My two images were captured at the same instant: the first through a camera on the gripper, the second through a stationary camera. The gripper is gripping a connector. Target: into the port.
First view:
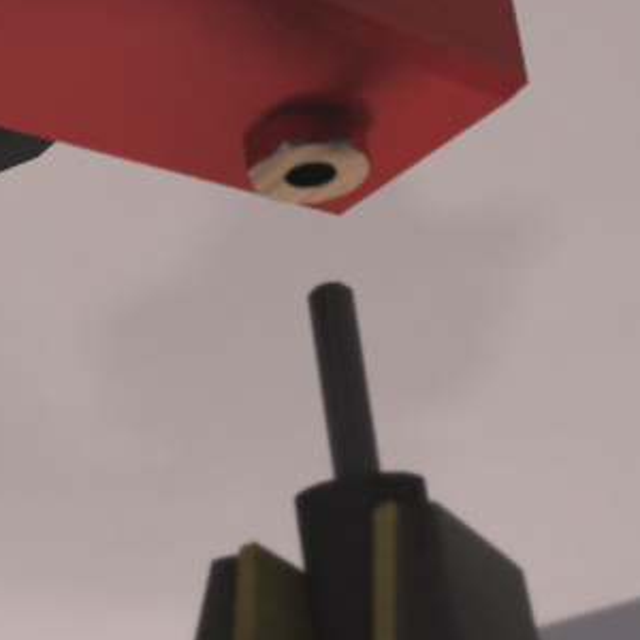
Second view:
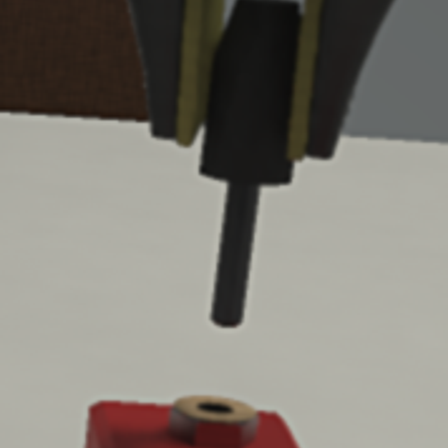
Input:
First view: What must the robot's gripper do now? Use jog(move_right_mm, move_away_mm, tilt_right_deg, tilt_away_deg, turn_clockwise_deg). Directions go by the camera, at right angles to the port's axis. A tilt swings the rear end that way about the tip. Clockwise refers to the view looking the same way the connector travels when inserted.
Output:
jog(-0.1, -0.1, 0, 0, 0)
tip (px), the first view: (329, 288)
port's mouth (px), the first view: (310, 174)
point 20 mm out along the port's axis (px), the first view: (343, 392)
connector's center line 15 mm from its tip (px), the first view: (354, 456)
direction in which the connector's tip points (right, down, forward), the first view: [-0.15, -0.97, 0.20]
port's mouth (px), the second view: (215, 408)
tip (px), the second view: (225, 324)
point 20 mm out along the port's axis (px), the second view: (235, 248)
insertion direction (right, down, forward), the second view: [-0.08, 0.92, 0.38]
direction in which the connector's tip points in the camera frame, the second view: [-0.08, 0.92, 0.38]
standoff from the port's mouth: 10.6 mm
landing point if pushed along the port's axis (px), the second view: (214, 408)
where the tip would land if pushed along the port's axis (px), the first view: (312, 175)

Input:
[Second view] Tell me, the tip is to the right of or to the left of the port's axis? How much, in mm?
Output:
0.0 mm
